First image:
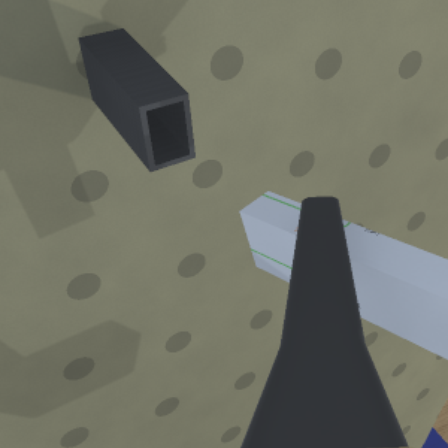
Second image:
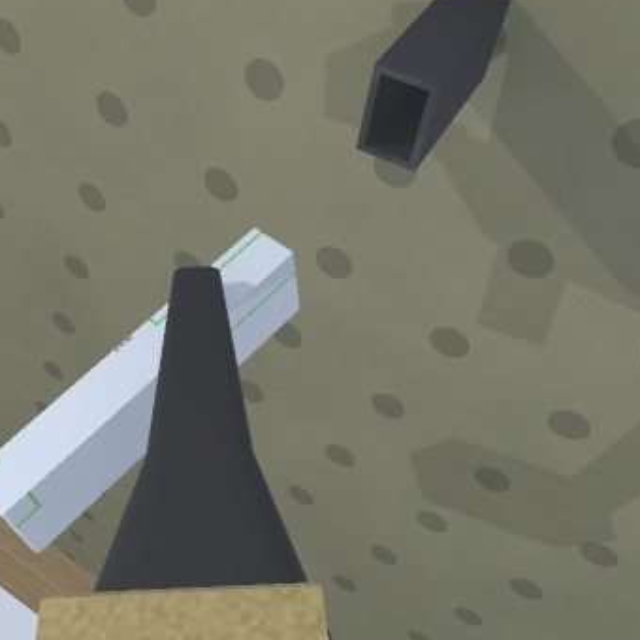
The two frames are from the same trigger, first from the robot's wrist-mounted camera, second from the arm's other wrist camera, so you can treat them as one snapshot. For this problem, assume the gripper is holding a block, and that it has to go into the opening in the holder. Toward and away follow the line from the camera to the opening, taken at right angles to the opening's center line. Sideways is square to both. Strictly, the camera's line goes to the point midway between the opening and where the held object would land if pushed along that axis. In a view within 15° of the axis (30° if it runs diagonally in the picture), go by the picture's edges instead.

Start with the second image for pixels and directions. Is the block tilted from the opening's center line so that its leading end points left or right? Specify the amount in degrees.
right, 8°
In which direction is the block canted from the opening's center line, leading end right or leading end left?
right
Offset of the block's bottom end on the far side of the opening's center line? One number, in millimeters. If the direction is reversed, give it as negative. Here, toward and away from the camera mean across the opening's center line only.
2.5
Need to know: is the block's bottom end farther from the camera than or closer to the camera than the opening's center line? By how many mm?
farther, 2.5 mm
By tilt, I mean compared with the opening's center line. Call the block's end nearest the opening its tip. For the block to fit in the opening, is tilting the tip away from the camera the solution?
Yes
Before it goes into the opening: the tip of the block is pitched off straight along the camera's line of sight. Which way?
Toward the lens
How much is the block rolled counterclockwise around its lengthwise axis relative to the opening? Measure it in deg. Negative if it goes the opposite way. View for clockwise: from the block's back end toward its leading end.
6
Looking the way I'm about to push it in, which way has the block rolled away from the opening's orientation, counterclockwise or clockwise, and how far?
Counterclockwise, 6°.
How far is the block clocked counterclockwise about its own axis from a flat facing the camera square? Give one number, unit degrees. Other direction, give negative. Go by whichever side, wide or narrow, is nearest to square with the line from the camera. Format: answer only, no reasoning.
32
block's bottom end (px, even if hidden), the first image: [260, 228]
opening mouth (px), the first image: [169, 133]
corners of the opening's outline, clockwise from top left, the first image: [146, 111], [183, 100], [190, 154], [155, 165]
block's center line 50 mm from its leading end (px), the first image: [435, 304]
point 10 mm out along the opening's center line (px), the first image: [184, 151]
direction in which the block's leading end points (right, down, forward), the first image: [-0.75, -0.32, 0.58]
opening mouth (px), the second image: [395, 119]
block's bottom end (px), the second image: [279, 268]
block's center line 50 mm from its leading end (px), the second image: [70, 456]
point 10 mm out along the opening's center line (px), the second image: [376, 142]
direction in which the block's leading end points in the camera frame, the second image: [0.70, -0.64, 0.32]
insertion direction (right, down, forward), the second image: [0.51, -0.63, 0.58]
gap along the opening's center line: 51.5 mm
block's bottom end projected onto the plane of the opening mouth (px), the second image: [392, 129]
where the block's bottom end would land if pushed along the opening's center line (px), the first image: [168, 125]
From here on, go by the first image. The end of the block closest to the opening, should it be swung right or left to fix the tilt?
It should be swung right.
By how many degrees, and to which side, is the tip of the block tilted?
18° to the left
